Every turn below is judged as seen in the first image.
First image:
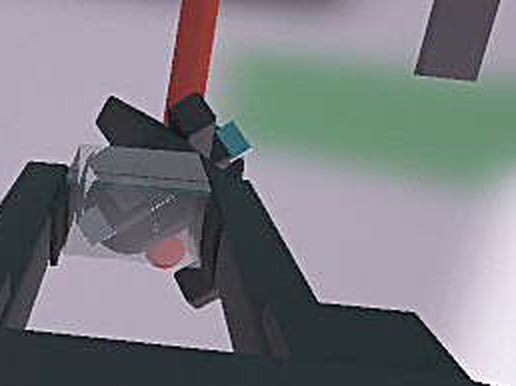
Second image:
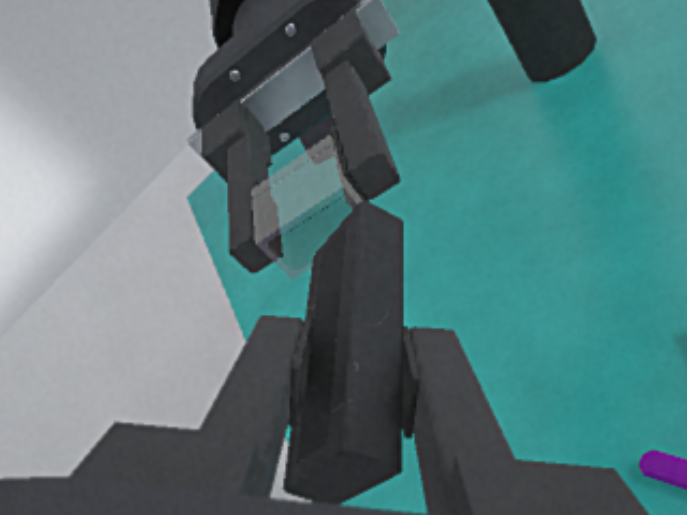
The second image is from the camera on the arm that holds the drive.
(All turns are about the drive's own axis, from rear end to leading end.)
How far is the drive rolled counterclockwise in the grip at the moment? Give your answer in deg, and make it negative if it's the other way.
29.7

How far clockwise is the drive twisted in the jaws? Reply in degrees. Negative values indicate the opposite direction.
-29.7

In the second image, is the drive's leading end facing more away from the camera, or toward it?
Away
